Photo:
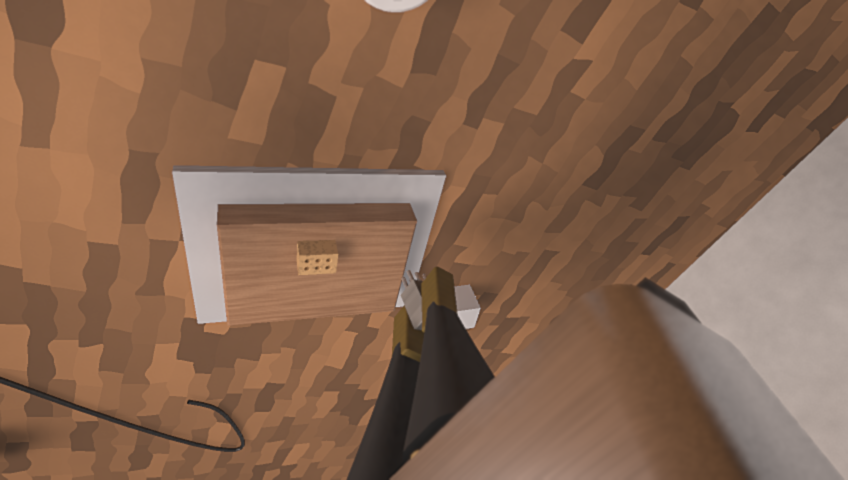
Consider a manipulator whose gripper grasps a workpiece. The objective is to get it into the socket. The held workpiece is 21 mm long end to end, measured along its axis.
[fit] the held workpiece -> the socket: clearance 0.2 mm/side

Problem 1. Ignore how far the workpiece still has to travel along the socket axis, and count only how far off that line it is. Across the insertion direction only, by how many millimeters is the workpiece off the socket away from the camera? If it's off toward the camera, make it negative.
+11.4 mm

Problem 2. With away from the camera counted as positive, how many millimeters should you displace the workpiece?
-11.4 mm

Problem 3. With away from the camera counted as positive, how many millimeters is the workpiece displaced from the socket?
11.4 mm

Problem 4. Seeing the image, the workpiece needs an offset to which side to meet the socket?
The left

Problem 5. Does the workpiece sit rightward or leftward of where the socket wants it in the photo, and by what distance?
Rightward, 30.4 mm

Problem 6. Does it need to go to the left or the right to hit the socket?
left

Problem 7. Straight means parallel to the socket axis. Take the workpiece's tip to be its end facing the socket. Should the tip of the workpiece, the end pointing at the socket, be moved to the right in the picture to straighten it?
Yes

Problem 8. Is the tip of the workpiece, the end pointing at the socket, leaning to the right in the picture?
No

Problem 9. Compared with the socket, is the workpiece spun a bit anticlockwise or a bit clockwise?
clockwise

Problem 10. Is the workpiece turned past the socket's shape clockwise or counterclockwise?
clockwise
